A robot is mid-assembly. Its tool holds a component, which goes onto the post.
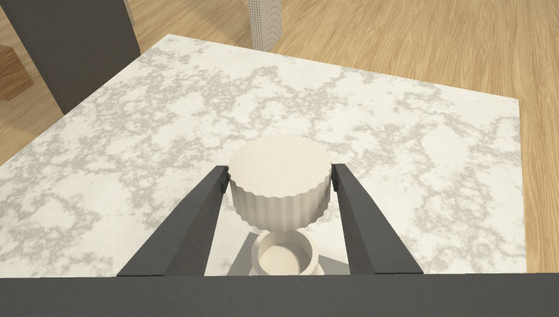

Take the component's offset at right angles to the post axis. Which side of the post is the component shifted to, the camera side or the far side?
The camera side, 5.3 mm.
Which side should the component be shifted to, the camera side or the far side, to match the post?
The far side, 5.3 mm.
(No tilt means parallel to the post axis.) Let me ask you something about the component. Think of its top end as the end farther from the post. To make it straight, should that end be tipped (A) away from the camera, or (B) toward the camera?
B
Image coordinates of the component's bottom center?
[281, 195]
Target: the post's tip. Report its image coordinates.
[284, 252]
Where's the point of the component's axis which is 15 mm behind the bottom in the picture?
[280, 172]
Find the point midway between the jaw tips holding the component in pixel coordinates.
[280, 169]
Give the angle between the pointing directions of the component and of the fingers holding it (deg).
77
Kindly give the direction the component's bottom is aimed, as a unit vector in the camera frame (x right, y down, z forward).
[0.04, 0.80, 0.60]
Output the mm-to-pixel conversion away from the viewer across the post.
1.4
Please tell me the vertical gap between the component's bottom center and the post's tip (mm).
63.8
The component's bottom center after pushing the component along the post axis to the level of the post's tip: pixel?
[285, 259]
